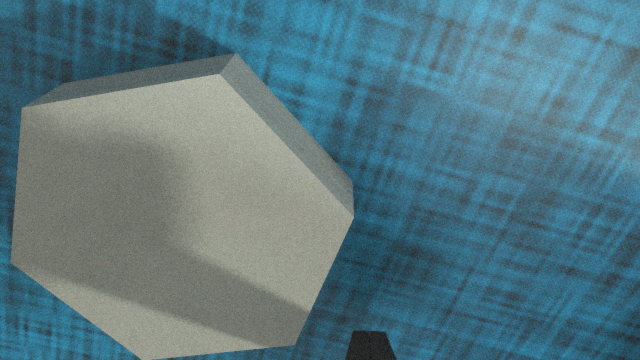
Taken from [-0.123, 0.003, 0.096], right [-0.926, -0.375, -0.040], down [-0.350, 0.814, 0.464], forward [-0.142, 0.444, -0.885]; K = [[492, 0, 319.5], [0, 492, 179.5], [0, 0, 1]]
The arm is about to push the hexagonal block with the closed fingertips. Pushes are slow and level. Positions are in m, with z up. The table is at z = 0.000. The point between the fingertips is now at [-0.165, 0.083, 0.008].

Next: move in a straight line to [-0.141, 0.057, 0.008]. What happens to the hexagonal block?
It slides, and turns counterclockwise by about 20° (seen from above).

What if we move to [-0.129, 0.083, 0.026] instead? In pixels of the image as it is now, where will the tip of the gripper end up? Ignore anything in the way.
[207, 355]
